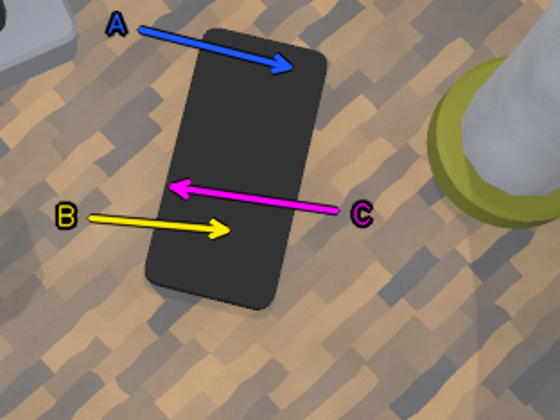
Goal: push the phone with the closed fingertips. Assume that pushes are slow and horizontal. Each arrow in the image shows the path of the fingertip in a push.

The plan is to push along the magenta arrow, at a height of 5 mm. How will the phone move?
It slides, and turns clockwise by about 45° (seen from above).

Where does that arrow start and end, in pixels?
From (336, 210) to (173, 187)
